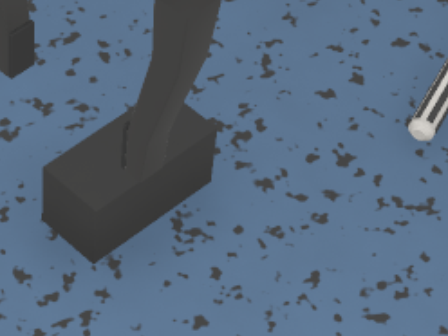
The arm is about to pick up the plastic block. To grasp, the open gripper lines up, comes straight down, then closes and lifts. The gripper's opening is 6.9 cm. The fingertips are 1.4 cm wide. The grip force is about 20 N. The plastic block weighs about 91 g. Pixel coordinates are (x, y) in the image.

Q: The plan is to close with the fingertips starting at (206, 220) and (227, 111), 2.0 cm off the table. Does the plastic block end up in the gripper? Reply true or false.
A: false
